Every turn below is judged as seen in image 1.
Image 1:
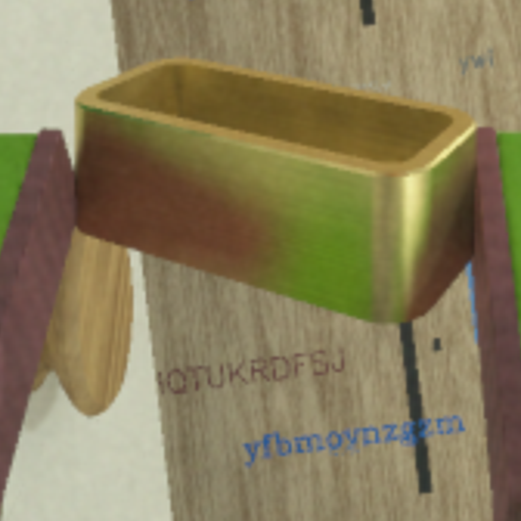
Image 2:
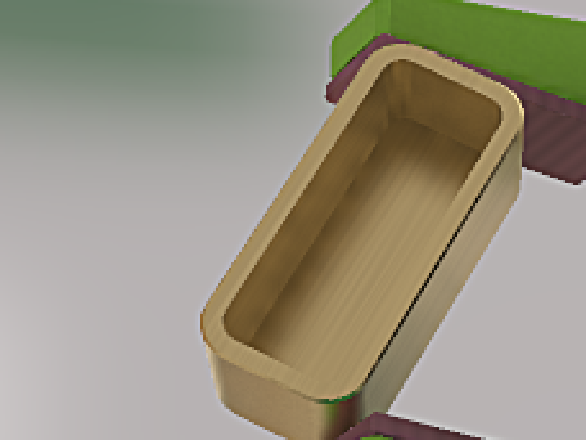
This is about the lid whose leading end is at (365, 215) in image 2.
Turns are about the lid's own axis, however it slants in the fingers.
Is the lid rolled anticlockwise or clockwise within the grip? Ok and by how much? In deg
clockwise, 28°
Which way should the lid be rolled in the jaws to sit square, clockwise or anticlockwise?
anticlockwise
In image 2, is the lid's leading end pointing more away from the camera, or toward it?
toward
